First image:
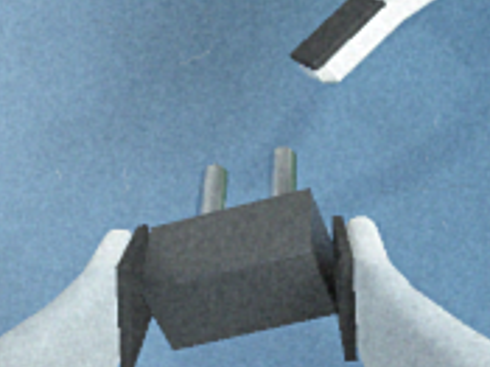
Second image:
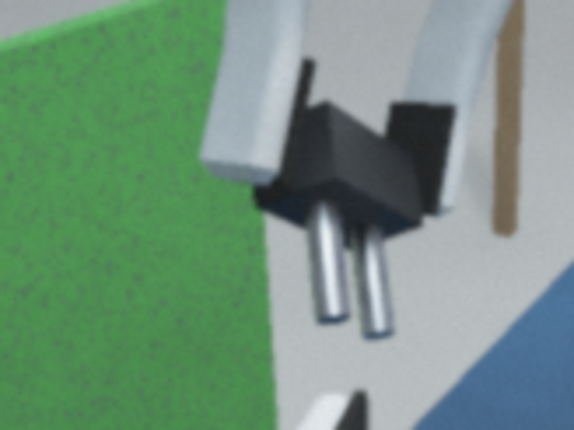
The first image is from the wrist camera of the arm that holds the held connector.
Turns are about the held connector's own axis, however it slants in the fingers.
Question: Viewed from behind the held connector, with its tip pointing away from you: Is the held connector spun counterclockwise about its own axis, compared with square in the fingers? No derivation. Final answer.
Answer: Yes
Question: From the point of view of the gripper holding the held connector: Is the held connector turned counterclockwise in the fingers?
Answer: Yes
